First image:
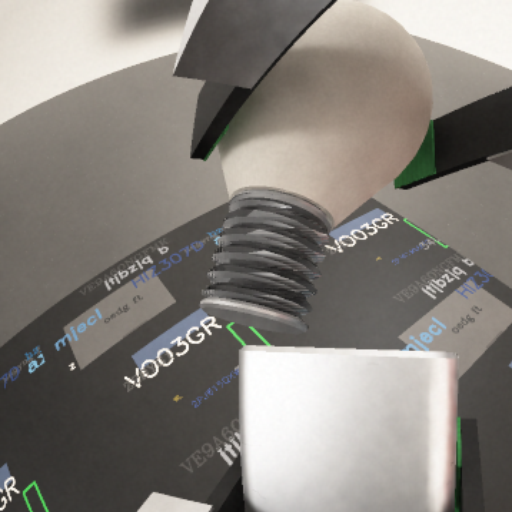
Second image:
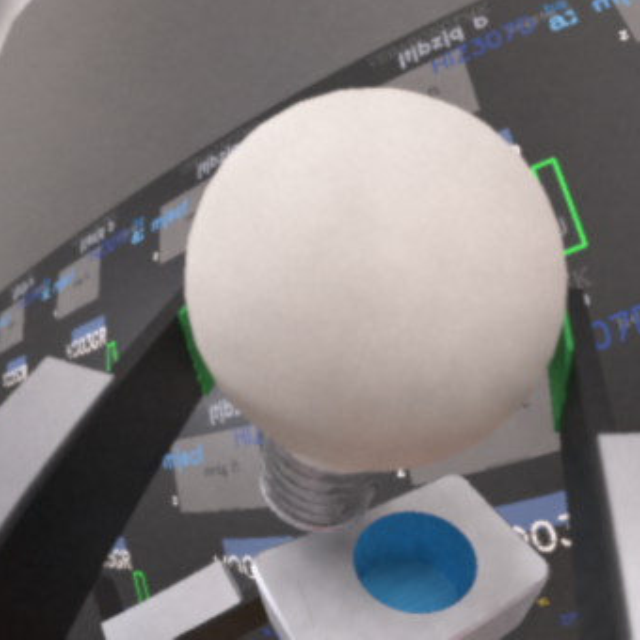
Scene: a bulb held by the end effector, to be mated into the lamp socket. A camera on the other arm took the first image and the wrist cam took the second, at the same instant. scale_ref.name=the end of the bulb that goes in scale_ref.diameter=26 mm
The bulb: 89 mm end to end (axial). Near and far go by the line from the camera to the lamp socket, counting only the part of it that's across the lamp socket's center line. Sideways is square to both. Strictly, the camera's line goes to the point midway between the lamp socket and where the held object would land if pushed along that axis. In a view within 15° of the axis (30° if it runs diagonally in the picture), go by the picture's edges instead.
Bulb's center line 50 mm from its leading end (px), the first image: [311, 131]
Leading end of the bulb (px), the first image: [252, 321]
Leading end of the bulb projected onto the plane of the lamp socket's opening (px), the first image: [251, 345]
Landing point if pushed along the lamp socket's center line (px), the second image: [315, 498]
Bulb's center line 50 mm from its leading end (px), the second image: [361, 326]
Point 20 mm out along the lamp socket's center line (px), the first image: [374, 263]
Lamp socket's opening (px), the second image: [415, 560]
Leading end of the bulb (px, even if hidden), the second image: [314, 486]
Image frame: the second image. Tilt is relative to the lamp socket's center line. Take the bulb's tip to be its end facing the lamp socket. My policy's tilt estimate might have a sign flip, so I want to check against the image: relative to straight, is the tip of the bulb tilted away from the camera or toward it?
The tip is tilted away from the camera.
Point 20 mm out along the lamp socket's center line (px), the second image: [424, 513]
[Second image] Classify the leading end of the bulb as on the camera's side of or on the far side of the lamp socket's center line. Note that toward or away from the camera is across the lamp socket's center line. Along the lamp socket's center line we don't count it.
Far side
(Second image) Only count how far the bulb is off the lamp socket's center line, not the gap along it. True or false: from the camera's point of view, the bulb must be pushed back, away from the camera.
False
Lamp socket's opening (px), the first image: [370, 349]
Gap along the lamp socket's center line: 5 mm
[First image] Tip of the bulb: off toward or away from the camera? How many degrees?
Toward, 5°
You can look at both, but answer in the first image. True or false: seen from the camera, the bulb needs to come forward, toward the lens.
False
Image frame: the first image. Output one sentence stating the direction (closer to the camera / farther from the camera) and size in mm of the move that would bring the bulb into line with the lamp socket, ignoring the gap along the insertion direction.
Move it 2 mm farther from the camera.
